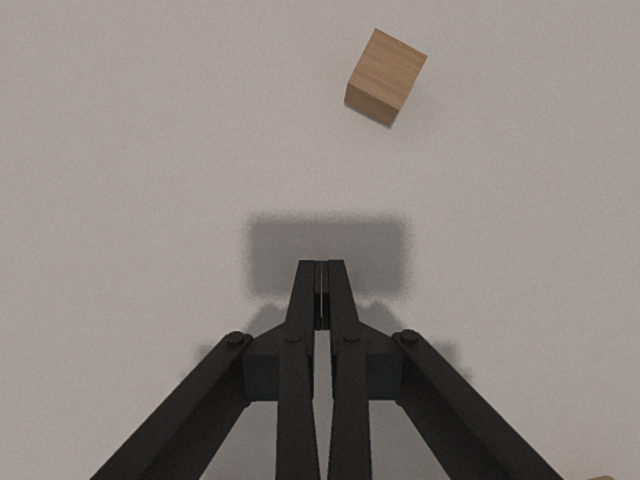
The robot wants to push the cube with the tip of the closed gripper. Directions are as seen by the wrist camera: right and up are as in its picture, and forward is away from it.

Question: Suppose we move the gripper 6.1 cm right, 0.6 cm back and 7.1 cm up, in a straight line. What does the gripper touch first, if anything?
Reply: Nothing

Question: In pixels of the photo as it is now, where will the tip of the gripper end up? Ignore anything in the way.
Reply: (478, 97)

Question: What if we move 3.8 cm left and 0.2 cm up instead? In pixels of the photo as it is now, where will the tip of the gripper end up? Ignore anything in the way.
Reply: (228, 271)

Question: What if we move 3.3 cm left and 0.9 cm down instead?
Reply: (241, 299)

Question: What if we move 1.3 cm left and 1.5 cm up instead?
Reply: (288, 241)
